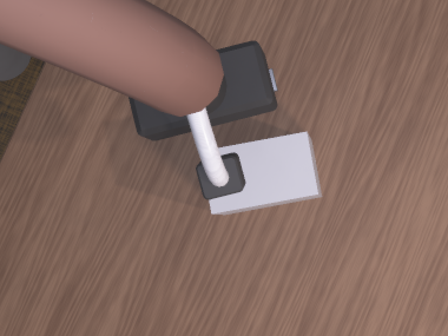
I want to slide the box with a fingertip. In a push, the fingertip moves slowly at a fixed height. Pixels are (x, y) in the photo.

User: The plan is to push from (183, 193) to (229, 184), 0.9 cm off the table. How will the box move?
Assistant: It slides along with almost no turn.
